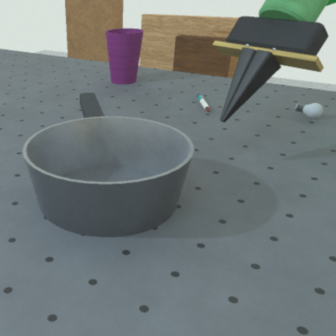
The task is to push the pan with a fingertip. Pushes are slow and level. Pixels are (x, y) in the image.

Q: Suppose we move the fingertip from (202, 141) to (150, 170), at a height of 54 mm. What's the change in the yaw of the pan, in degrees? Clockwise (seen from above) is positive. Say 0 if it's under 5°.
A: 30
